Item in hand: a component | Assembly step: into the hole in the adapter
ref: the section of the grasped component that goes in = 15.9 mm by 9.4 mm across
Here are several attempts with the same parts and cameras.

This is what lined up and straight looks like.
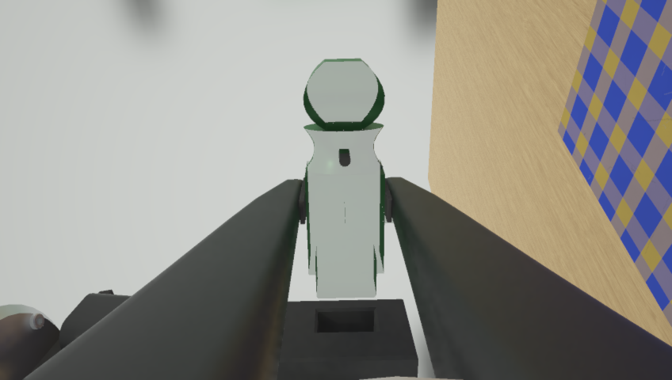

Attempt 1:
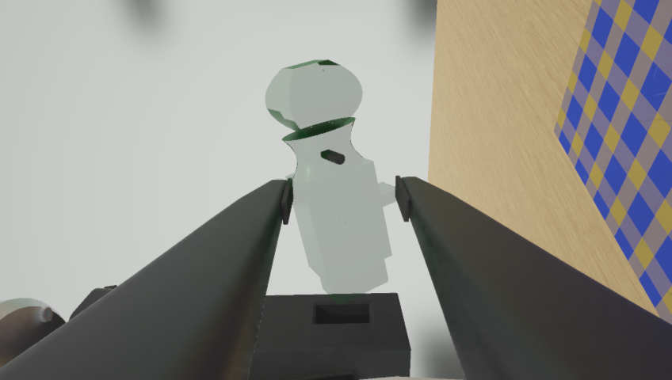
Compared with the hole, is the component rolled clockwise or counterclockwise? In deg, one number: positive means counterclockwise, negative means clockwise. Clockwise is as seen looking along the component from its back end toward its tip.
26
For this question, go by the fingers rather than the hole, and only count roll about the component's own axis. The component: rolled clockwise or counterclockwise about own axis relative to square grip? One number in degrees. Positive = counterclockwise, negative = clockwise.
26
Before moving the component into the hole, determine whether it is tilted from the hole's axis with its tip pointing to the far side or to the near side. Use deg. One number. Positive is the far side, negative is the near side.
1
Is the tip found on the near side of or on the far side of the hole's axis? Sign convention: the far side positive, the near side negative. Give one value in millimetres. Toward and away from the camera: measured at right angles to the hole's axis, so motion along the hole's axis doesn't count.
-5.3
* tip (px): (355, 286)
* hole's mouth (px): (342, 311)
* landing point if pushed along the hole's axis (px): (356, 322)
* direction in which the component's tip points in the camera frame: [0.21, 0.91, 0.35]

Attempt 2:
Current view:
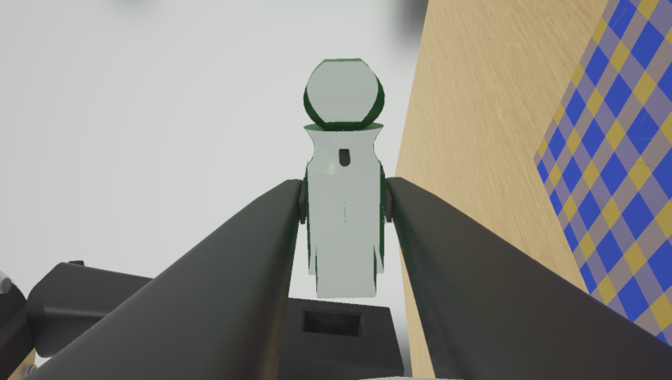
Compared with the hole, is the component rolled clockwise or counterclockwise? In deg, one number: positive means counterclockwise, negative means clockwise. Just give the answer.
-1
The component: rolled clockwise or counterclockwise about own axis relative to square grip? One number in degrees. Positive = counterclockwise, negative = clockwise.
0
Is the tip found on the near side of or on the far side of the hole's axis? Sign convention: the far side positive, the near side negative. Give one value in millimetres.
1.5
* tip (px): (346, 288)
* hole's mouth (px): (333, 321)
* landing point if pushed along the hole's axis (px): (340, 319)
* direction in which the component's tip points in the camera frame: [0.02, 0.94, 0.35]

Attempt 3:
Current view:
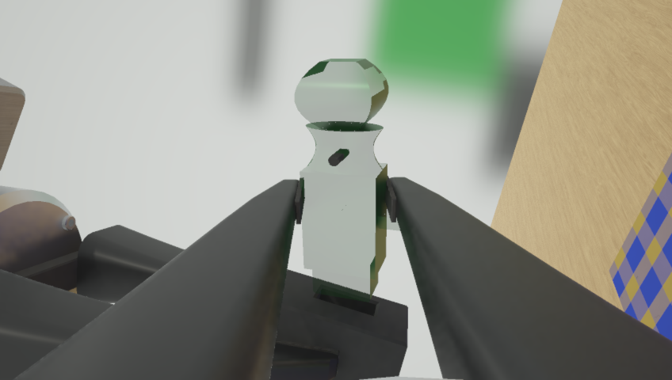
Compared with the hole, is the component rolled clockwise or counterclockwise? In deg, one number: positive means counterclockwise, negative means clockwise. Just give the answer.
-8
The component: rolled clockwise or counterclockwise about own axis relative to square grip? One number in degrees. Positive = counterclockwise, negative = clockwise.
-19
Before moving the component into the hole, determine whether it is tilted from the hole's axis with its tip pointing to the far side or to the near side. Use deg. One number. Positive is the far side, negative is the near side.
13
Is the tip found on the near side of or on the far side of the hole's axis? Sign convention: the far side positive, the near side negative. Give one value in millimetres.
-1.6
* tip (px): (346, 288)
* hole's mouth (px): (347, 299)
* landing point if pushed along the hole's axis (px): (343, 300)
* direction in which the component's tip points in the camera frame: [0.02, 0.94, 0.35]

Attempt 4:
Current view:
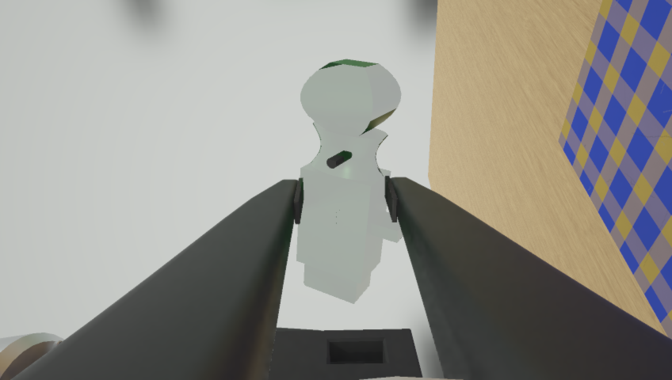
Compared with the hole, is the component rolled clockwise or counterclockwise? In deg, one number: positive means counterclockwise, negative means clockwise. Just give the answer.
-28
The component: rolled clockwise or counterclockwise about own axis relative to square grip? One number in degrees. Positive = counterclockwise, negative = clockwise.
-29
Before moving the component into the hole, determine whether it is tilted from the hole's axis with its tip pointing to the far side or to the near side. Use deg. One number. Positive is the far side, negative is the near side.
3
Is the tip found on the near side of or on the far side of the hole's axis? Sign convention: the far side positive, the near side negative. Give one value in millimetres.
-0.4
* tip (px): (336, 286)
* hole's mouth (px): (356, 350)
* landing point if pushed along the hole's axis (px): (338, 351)
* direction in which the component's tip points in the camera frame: [-0.07, 0.91, 0.40]

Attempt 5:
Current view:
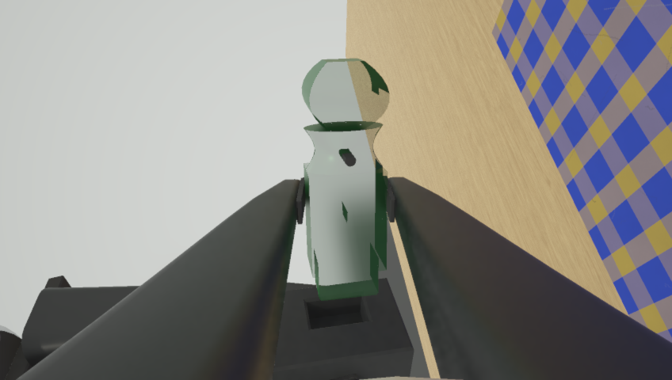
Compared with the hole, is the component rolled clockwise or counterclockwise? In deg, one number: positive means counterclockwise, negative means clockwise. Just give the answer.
-1
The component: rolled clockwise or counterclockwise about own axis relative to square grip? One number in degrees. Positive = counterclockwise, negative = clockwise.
9
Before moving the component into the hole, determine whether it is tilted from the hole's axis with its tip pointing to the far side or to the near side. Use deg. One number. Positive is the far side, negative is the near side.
-15
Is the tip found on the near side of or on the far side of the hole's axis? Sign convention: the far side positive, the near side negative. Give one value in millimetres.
0.4
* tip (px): (345, 288)
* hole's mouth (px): (337, 309)
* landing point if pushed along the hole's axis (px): (345, 308)
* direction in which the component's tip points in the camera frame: [0.02, 0.94, 0.35]
